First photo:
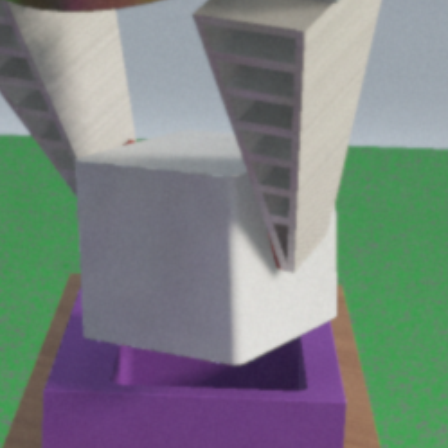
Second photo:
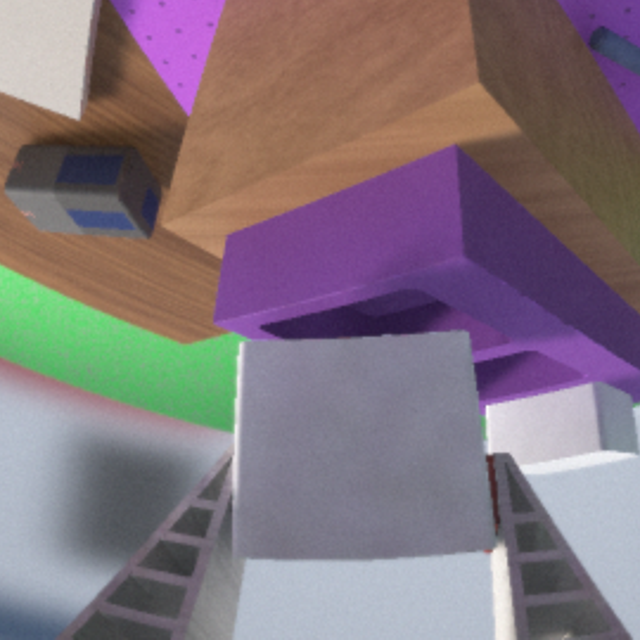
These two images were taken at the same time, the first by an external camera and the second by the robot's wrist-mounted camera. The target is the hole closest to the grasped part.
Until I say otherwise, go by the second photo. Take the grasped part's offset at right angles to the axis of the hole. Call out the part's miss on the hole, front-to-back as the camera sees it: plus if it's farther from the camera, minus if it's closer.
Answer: -8.1 mm

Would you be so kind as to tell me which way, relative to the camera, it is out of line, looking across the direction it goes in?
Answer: Toward the camera

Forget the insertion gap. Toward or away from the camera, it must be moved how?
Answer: Away from the camera

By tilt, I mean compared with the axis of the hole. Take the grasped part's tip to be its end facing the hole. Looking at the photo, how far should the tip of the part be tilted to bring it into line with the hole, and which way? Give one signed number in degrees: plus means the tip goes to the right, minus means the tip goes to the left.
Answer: 4°

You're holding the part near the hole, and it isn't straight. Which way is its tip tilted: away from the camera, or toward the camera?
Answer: away

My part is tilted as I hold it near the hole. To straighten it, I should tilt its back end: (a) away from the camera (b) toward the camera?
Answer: a

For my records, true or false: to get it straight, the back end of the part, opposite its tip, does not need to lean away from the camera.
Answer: False

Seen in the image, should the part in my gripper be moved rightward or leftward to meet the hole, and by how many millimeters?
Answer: Rightward, 6.4 mm

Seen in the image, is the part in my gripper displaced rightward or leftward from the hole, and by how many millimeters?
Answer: Leftward, 6.4 mm

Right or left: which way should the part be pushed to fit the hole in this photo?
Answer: It should be pushed to the right.
